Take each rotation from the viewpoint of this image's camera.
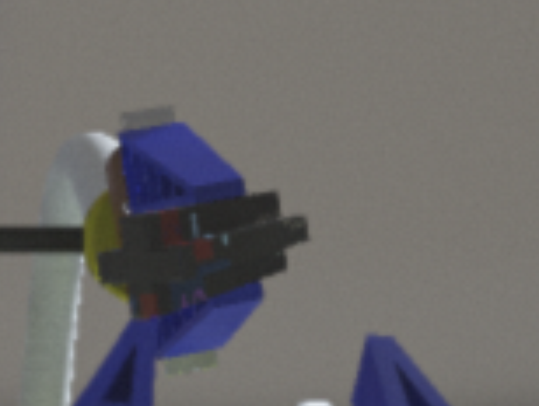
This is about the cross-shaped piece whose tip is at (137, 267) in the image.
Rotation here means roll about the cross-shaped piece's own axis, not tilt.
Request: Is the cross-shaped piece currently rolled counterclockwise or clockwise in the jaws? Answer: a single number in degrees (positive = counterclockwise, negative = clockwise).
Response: -3
